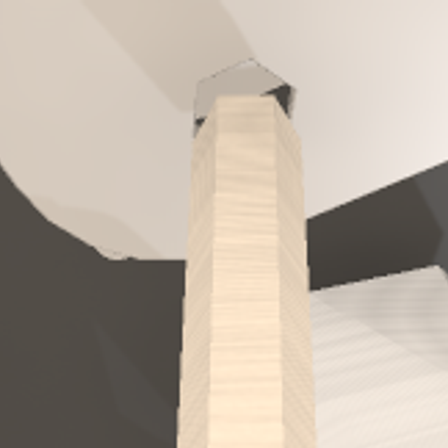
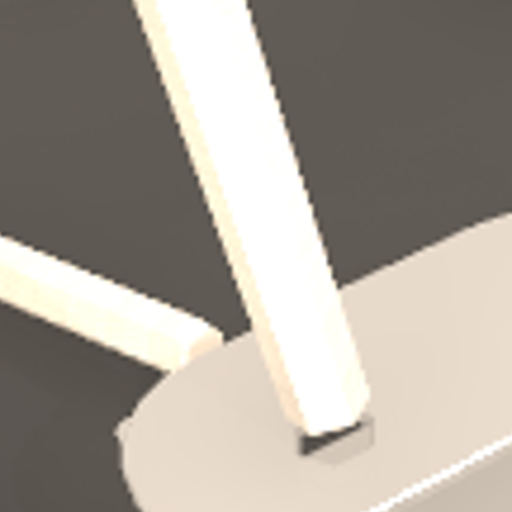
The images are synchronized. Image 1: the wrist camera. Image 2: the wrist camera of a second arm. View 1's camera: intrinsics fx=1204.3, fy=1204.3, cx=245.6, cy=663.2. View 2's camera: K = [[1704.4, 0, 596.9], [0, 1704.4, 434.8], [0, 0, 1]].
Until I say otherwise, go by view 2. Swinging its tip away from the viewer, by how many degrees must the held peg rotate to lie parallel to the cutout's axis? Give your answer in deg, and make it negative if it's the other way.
4

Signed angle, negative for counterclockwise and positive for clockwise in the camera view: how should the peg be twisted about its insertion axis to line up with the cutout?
-22°

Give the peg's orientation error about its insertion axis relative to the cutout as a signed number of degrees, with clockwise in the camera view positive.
22°

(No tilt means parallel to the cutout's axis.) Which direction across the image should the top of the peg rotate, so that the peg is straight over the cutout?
Right

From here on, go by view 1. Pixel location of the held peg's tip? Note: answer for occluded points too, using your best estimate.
x=246, y=137

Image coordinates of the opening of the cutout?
x=243, y=113

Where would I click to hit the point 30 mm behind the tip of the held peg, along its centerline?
x=246, y=338

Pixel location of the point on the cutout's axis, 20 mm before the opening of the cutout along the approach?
x=261, y=245

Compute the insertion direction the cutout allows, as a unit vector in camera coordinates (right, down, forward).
[-0.08, -0.83, 0.55]

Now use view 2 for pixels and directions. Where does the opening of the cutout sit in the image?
x=335, y=434

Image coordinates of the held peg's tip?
x=329, y=410

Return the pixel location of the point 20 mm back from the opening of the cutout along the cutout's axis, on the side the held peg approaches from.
x=306, y=310

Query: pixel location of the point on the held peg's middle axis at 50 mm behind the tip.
x=204, y=44

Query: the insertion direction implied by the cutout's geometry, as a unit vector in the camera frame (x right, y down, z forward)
[0.06, 0.71, 0.70]

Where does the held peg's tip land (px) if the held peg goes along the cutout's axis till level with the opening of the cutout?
x=335, y=434

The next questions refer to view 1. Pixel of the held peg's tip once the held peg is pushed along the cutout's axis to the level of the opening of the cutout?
x=243, y=113
